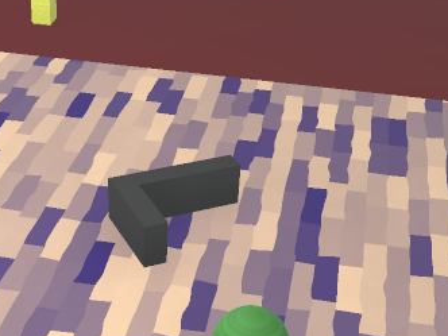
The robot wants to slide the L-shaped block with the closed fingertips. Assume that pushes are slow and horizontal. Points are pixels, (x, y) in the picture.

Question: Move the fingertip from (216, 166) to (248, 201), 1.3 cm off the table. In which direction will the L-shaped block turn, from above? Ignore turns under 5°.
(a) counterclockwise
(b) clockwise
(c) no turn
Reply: b
